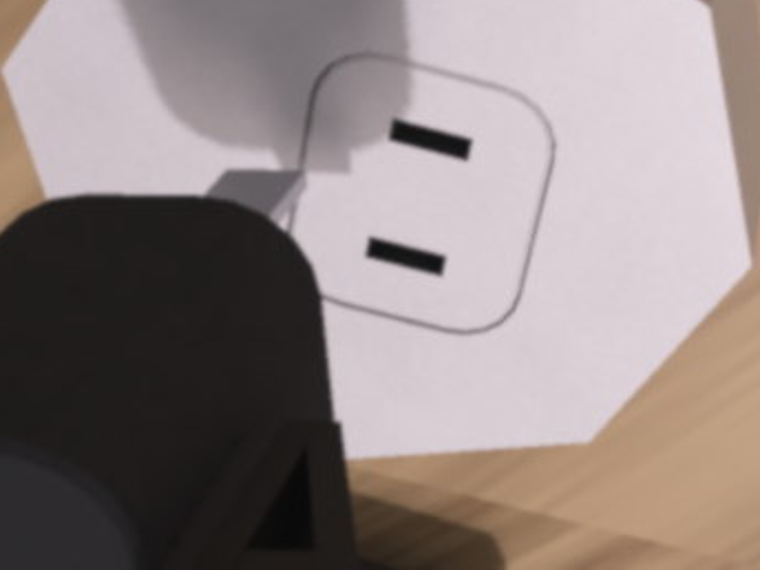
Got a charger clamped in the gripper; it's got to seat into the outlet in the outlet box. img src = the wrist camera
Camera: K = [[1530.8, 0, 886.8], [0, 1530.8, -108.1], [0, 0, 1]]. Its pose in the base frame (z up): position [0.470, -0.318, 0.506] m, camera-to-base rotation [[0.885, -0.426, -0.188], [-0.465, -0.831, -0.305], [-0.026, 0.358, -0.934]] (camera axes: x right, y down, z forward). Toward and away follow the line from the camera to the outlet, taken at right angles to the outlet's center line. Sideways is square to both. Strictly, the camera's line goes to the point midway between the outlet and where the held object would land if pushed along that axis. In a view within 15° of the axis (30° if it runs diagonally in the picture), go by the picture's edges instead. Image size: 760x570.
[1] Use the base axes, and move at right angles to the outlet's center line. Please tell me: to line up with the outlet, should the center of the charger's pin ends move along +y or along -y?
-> -y
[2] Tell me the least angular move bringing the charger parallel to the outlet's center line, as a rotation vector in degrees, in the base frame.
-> [3, -3, 0]
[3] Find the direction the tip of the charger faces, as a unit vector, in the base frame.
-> [-0.06, -0.05, -1.00]
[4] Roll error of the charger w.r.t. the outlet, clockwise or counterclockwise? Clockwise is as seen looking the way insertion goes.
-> Counterclockwise
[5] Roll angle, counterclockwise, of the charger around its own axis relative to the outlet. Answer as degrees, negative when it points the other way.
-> 16
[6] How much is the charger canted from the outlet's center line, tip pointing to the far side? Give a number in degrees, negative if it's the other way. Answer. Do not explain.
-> 4
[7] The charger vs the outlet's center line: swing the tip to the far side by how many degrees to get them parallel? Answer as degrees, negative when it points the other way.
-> -4
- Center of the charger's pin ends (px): [277, 246]
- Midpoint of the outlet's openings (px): [418, 199]
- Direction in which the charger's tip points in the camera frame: [0.00, -0.29, 0.96]
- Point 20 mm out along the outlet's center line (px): [337, 339]
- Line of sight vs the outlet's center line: 37°
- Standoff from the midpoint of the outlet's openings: 13 mm
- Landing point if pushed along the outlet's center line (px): [334, 163]
